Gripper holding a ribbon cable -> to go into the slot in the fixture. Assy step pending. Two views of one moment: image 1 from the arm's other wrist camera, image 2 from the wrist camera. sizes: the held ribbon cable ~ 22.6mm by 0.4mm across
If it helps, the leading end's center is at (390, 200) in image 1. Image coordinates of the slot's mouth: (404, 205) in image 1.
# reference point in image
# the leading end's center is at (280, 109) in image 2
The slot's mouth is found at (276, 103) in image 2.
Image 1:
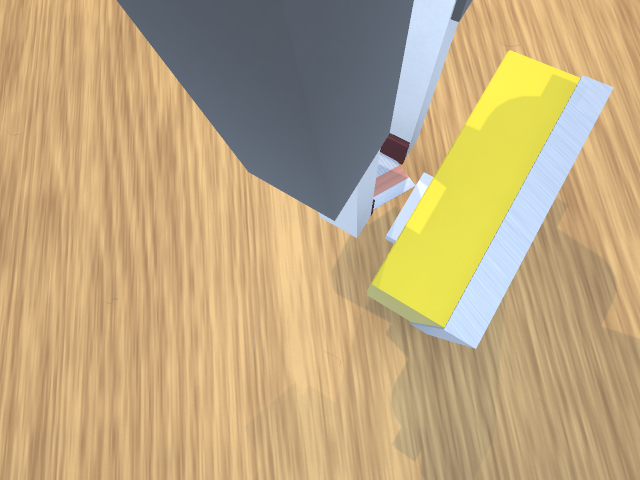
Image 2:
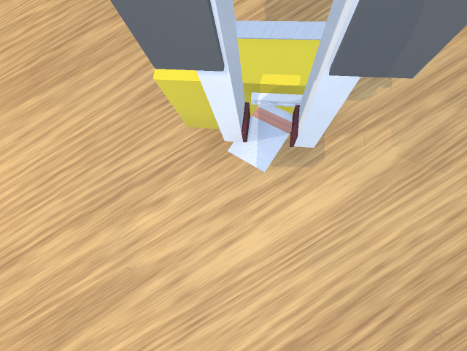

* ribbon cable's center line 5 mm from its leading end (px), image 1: (382, 189)
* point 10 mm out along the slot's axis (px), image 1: (380, 193)
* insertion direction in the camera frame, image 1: [0.84, 0.50, -0.20]
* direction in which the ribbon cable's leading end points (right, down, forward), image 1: [0.51, 0.82, -0.24]
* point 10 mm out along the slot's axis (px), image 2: (275, 120)
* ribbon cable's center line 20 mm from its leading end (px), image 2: (259, 140)
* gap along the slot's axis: 5.2 mm
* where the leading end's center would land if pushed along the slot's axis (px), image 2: (281, 99)
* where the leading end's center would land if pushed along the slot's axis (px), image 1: (402, 207)
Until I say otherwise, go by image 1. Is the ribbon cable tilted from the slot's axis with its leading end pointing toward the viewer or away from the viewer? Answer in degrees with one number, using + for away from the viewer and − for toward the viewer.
-10.0
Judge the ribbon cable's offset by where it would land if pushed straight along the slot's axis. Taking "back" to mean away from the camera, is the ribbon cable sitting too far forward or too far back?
too far forward
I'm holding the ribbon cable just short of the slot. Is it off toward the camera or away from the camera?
It's off toward the camera.
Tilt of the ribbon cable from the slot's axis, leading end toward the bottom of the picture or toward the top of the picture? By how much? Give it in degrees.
down, 25.2°
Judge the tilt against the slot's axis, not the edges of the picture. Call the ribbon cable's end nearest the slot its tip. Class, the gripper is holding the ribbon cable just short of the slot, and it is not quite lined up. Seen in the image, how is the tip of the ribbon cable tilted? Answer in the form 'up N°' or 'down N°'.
down 25.2°
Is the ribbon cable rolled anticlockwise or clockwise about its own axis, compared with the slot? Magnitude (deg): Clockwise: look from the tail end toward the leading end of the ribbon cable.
anticlockwise, 8.5°
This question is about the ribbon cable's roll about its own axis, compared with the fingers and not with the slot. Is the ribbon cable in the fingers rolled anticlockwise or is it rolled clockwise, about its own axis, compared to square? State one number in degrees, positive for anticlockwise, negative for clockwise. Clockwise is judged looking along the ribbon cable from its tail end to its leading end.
8.6
